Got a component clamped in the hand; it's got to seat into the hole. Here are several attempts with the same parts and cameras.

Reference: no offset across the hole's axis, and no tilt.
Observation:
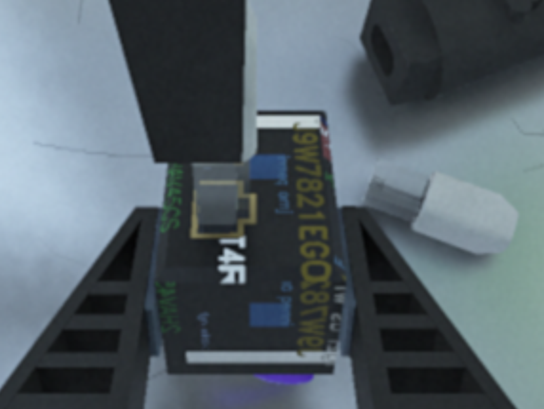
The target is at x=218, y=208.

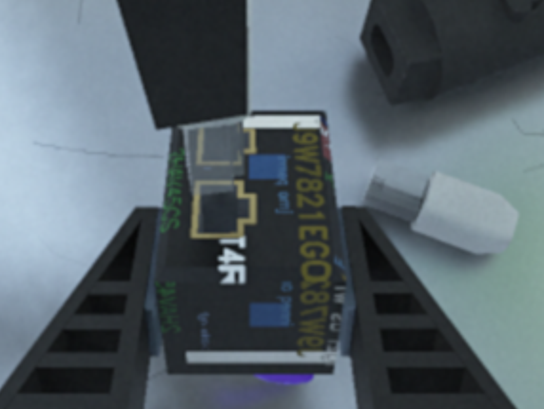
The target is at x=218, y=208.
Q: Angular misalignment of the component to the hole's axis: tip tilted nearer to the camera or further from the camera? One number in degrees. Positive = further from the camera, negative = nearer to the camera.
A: 0.0
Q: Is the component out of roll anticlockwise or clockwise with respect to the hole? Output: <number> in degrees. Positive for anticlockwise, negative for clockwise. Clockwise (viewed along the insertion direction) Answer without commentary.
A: 9.0
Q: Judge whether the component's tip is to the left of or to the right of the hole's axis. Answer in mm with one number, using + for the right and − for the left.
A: -1.3
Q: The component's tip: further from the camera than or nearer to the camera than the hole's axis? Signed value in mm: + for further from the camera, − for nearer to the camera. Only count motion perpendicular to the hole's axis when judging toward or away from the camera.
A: -1.0

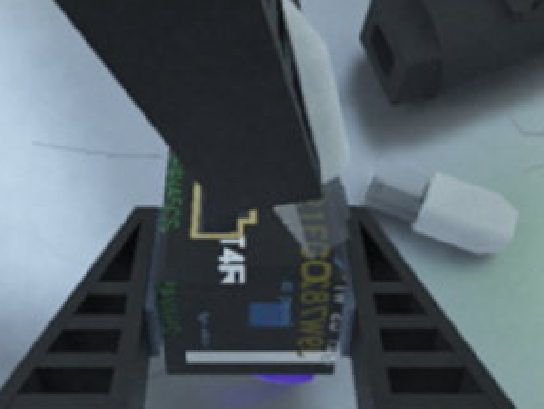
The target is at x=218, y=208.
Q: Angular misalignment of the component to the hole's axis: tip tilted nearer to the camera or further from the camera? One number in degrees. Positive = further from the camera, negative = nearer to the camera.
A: 2.6
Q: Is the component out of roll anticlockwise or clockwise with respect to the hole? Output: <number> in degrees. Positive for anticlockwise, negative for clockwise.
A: 25.9
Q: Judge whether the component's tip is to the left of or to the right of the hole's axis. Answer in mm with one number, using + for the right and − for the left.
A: 15.2
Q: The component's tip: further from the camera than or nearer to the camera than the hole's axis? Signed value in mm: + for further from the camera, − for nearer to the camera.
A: -13.3

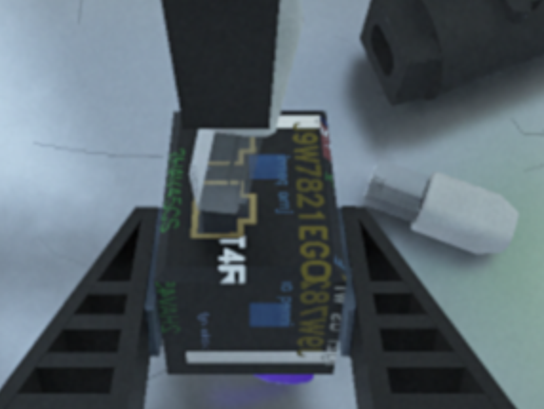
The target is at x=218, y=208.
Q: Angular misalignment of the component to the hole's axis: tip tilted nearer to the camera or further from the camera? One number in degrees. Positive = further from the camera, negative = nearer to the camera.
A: -14.6
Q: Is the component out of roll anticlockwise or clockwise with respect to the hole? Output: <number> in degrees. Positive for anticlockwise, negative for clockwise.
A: 8.6
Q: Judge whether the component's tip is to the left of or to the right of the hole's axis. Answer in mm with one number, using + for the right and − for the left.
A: -0.9
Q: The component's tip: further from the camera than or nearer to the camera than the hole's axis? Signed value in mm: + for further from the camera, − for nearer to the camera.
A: -1.1

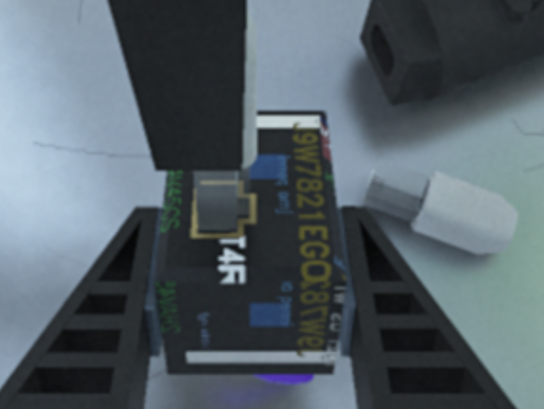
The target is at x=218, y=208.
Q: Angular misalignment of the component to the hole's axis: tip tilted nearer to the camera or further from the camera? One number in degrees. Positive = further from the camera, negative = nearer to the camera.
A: 0.1
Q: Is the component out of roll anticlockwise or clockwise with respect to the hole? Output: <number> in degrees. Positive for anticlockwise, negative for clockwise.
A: 0.0
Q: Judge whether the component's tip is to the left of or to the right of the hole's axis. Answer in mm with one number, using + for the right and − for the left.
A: 0.1
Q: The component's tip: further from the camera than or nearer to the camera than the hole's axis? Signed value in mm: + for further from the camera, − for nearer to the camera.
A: 0.0

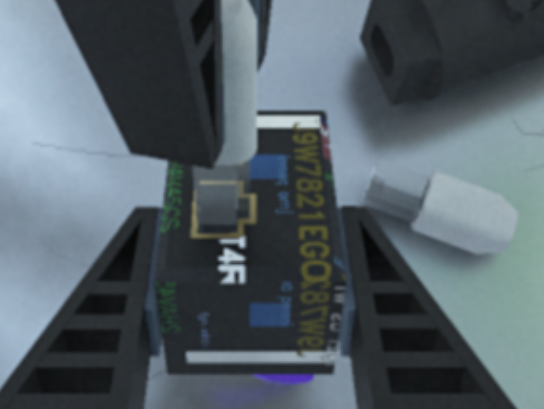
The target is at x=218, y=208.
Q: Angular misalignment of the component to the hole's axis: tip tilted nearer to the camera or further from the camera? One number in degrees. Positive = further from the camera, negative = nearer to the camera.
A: 0.0
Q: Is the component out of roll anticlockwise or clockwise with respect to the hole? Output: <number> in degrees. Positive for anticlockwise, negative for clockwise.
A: 0.0
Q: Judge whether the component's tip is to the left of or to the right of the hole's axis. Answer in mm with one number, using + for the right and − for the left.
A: 0.0
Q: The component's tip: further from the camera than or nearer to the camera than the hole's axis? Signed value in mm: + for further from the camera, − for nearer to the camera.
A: 0.0

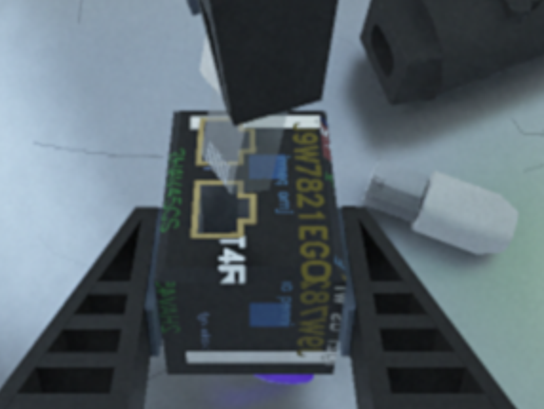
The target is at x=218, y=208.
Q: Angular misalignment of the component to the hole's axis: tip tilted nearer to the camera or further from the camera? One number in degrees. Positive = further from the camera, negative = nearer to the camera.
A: -11.3
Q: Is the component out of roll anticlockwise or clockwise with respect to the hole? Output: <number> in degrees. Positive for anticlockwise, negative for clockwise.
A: 25.5
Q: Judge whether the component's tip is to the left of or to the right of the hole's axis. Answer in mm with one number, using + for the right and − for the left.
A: 2.8
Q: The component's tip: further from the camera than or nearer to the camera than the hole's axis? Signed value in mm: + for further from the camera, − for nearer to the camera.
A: -4.3
